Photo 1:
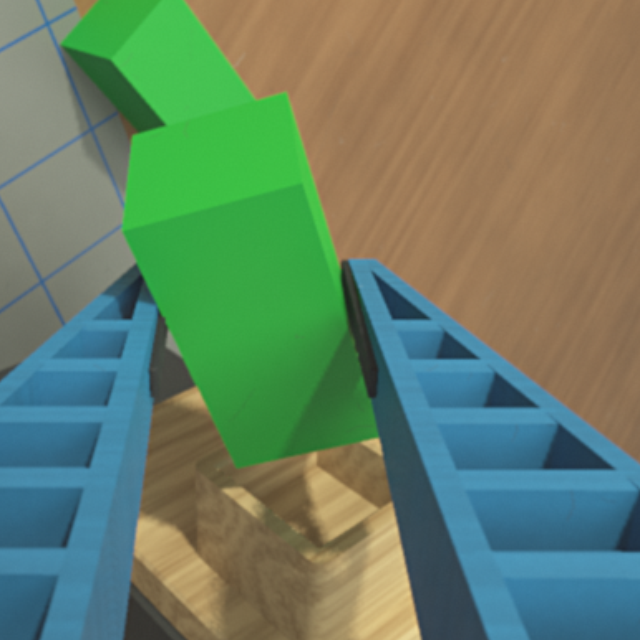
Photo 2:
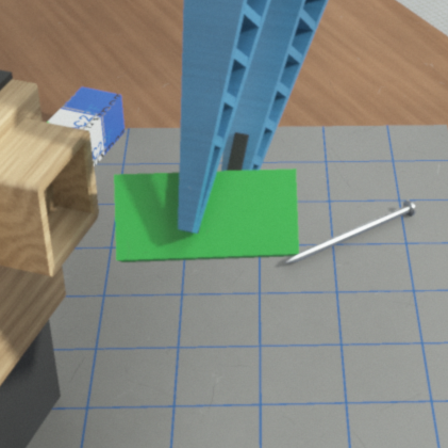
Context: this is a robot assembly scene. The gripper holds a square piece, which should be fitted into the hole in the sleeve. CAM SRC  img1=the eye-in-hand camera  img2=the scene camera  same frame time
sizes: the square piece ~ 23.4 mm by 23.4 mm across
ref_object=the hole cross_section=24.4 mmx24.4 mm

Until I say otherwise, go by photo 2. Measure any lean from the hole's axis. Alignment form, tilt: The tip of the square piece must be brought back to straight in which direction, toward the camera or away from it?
The tip must be brought back 17.4° away from the camera.
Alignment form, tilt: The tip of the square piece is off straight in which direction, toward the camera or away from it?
The tip is off straight by 17.4° toward the camera.
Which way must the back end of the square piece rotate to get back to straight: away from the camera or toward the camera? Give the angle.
Toward the camera, 17.4°
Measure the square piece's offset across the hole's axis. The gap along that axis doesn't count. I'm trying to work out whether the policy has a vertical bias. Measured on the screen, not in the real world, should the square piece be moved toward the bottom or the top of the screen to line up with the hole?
Top
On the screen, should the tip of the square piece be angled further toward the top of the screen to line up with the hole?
Yes
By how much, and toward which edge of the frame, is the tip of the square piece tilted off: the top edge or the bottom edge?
13.7° toward the bottom edge
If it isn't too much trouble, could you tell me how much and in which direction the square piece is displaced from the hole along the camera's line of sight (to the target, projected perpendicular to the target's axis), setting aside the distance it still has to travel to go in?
3.3 mm away from the camera
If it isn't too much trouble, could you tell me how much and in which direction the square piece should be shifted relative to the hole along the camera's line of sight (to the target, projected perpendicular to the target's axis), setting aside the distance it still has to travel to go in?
3.3 mm toward the camera
